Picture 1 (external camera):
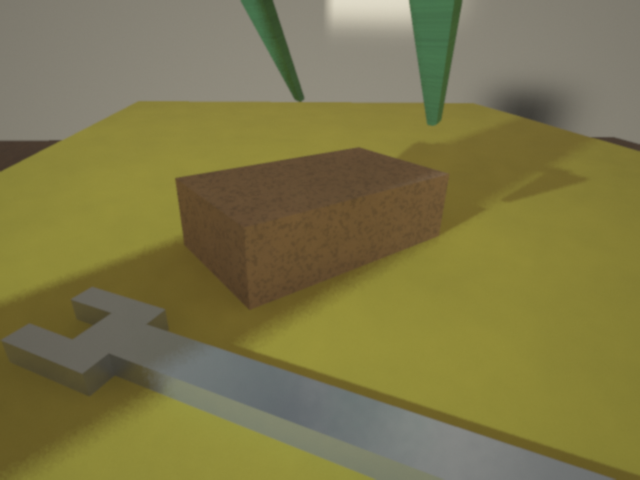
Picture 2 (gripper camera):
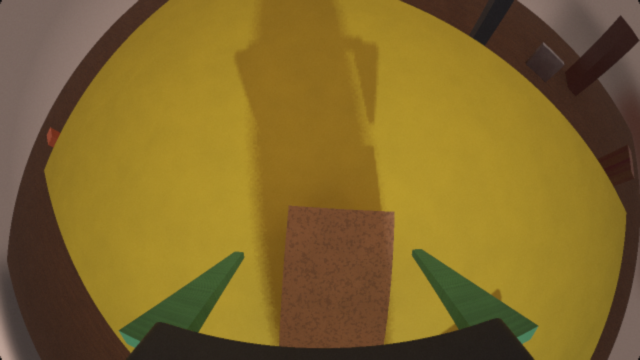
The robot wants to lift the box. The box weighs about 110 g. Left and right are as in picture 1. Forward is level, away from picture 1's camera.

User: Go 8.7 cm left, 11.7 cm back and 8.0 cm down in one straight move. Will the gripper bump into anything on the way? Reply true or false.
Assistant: true
